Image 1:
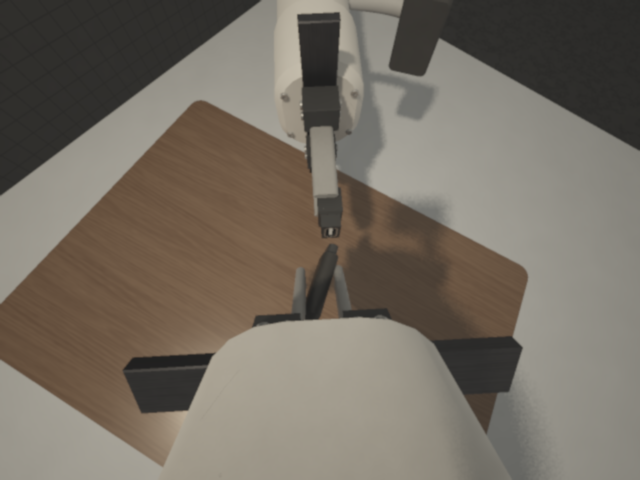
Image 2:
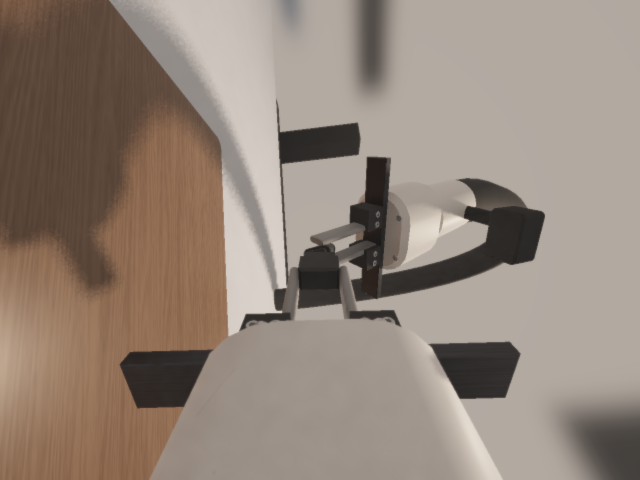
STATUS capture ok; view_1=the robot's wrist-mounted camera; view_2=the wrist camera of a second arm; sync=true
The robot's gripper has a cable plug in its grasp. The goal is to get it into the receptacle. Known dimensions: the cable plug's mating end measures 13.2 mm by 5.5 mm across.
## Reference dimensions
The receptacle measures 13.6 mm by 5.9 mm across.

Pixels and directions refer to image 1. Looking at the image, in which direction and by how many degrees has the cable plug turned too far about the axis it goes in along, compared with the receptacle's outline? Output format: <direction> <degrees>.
clockwise 13
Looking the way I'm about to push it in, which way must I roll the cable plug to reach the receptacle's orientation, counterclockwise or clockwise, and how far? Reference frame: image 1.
Counterclockwise, 13°.
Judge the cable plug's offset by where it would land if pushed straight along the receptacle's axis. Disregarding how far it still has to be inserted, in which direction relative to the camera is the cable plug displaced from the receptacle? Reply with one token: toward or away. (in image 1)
away
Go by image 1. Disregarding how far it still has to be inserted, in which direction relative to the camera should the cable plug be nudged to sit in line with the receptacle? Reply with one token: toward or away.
toward
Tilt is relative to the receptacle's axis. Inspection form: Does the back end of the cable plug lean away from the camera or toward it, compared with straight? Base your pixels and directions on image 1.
The back end leans 10° toward the camera.
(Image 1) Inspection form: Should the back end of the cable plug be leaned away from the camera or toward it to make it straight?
The back end should be leaned 10° away from the camera.
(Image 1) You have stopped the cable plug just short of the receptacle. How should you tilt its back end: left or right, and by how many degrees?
Right, 20°
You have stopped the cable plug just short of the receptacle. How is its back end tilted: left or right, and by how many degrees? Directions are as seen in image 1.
Left, 20°
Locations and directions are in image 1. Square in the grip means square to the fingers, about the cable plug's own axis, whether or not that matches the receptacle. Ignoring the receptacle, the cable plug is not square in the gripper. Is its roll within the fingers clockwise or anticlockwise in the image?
Clockwise
